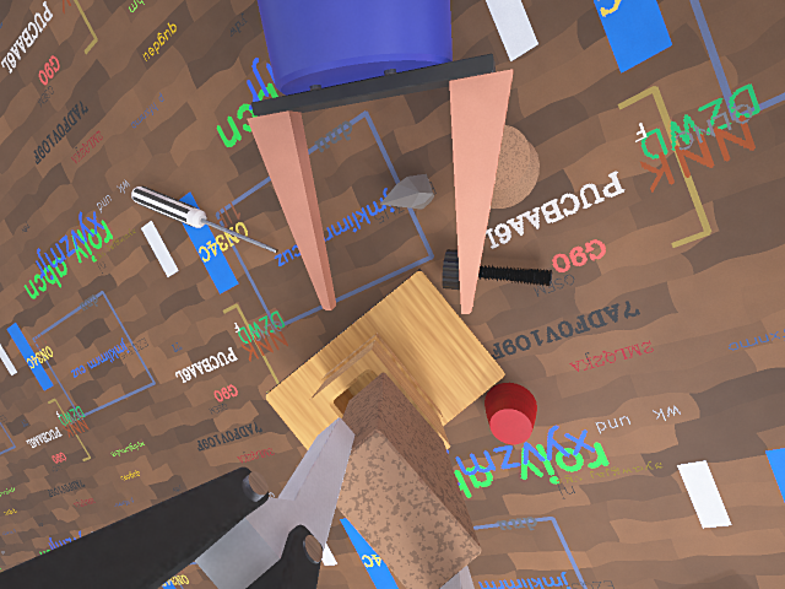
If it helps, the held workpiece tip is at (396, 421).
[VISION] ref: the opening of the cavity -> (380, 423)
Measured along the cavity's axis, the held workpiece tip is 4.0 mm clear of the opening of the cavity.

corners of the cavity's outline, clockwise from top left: (331, 402), (369, 371), (428, 444), (390, 475)
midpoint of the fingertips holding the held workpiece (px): (392, 502)
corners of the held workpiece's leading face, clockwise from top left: (349, 401), (383, 372), (442, 441), (408, 470)
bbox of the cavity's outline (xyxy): [331, 371, 428, 475]
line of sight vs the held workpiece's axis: 19.9°
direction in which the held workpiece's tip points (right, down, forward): [0.00, 0.00, 1.00]
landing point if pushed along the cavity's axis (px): (396, 419)
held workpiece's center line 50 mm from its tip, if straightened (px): (397, 464)
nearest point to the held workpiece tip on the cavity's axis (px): (379, 425)
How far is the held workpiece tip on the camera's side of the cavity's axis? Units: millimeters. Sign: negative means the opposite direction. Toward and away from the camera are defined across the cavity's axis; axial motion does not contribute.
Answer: 2.6
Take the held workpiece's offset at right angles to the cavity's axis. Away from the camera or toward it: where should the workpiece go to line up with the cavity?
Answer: Away from it
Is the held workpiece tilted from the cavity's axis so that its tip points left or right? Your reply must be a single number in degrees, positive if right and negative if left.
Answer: 0.0
